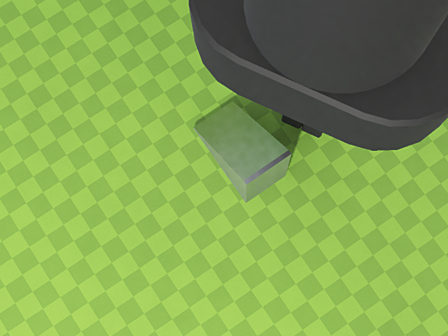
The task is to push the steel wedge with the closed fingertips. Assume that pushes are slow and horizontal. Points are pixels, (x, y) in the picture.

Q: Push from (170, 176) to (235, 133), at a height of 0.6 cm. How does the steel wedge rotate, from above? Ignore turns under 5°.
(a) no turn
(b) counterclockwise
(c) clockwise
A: c
